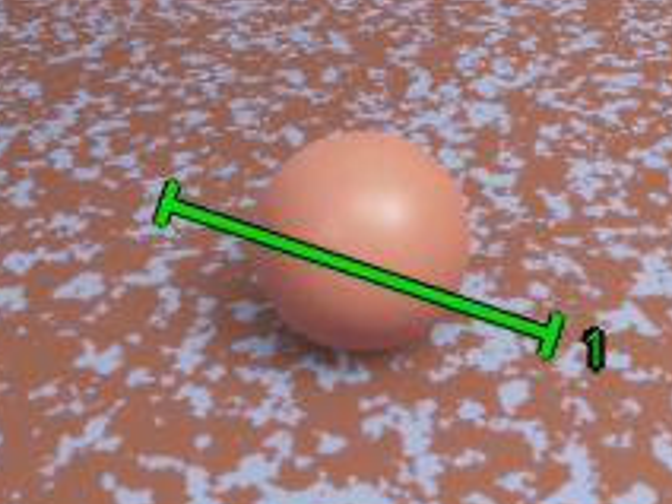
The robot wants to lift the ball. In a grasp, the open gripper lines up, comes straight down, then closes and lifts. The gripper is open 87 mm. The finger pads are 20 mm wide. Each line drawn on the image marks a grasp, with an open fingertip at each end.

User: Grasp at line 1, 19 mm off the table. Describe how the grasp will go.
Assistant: It's held firmly, and lifts cleanly.
